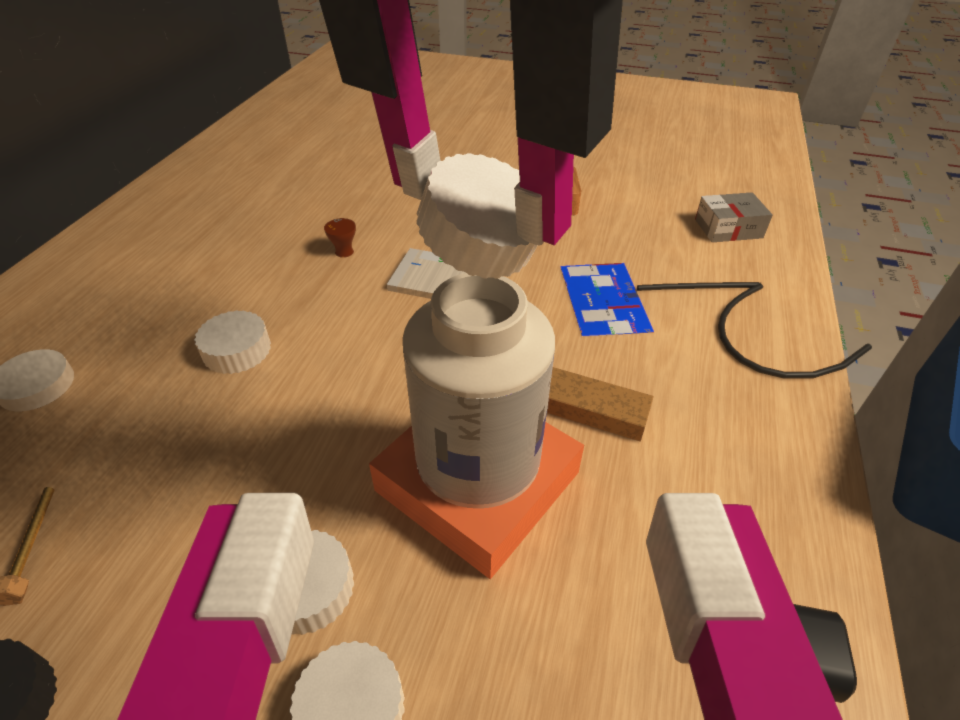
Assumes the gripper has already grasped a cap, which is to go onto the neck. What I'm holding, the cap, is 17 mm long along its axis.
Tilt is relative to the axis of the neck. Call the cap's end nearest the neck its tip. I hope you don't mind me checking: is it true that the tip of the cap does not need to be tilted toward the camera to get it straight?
No
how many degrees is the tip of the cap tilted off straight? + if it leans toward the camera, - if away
-11°
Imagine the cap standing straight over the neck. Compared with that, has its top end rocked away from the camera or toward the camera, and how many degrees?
Toward the camera, 11 degrees.
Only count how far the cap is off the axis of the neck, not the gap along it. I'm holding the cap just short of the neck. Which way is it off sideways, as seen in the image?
Left.
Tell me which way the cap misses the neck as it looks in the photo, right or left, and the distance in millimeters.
Left, 1.5 millimeters
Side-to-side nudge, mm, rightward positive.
1.5 mm
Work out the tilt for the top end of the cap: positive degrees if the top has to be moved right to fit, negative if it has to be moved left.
-19°
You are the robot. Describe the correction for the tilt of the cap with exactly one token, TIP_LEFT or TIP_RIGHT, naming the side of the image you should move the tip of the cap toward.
TIP_RIGHT
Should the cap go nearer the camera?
No
